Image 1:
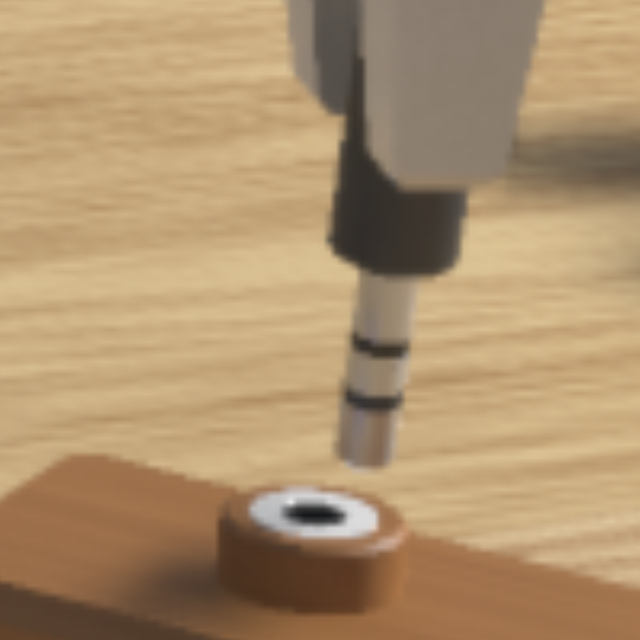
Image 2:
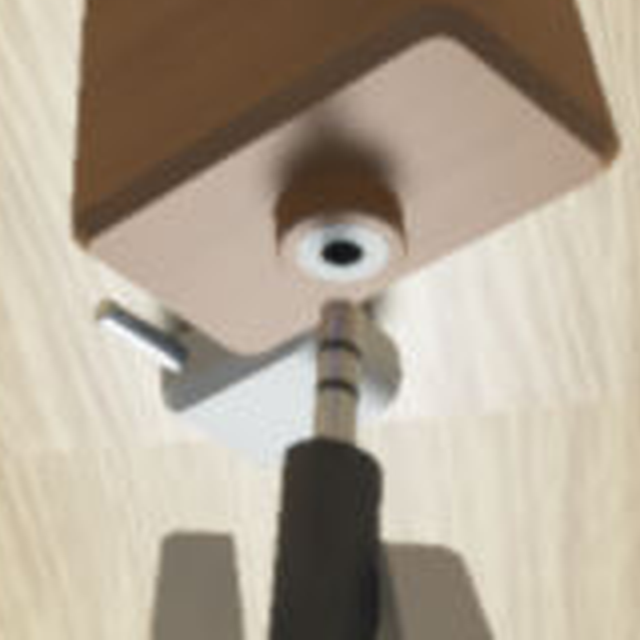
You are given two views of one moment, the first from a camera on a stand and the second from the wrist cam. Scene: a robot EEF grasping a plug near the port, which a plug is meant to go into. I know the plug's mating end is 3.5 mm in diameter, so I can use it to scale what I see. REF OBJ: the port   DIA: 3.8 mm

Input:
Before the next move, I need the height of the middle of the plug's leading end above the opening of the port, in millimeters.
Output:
3
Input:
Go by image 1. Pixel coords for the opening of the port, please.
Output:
(314, 514)
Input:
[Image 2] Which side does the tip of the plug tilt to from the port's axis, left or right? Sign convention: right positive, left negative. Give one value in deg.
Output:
8
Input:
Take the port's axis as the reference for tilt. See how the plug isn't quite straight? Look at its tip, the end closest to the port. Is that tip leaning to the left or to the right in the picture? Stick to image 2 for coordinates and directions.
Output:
Right
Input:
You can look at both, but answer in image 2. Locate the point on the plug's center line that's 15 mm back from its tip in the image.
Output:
(331, 478)
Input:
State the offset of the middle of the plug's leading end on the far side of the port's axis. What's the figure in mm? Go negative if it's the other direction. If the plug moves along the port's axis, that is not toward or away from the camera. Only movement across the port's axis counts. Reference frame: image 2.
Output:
3
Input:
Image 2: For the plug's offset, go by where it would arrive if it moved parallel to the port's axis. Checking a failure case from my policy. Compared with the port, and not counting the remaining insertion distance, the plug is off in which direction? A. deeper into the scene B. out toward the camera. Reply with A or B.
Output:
A
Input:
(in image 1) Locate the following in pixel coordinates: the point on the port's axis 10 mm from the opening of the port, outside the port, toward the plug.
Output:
(326, 352)
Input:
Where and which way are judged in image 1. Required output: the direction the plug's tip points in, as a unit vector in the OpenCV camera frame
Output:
[-0.09, 0.92, 0.37]
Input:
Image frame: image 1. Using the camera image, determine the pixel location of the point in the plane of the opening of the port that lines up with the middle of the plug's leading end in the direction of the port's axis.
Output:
(358, 513)
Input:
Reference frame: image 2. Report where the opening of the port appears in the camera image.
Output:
(341, 252)
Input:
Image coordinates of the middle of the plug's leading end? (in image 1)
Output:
(362, 461)
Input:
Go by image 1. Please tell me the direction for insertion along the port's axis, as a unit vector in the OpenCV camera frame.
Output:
[-0.05, 0.97, 0.24]
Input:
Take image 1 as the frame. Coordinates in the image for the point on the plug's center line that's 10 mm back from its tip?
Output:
(384, 309)
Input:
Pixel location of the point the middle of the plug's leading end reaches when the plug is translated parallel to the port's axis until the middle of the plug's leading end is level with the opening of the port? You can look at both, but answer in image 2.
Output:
(338, 272)
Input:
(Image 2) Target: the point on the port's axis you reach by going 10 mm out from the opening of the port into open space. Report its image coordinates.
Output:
(354, 361)
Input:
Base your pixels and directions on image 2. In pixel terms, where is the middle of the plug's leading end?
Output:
(342, 306)
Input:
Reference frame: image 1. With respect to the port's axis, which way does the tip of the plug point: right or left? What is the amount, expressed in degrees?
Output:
3 degrees left
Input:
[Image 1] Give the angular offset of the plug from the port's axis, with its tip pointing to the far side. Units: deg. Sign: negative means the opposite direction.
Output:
8
